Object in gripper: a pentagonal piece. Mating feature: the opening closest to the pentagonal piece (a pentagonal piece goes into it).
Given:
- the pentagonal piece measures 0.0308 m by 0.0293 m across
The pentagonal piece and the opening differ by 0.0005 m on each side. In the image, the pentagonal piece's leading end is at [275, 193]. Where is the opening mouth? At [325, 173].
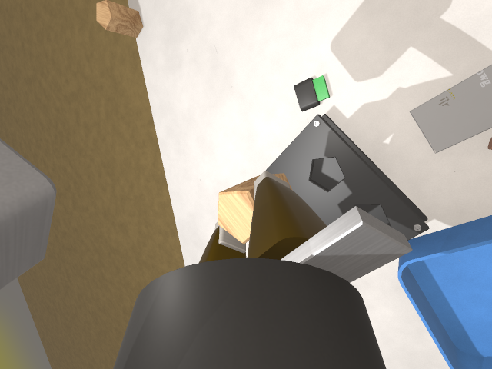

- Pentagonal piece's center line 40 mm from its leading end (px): [242, 213]
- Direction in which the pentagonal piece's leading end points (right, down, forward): [0.52, -0.26, 0.81]
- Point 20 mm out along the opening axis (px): [318, 178]
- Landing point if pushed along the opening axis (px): [313, 169]

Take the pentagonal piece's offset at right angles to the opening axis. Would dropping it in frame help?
Yes

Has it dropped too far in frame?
No
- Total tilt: 0 degrees
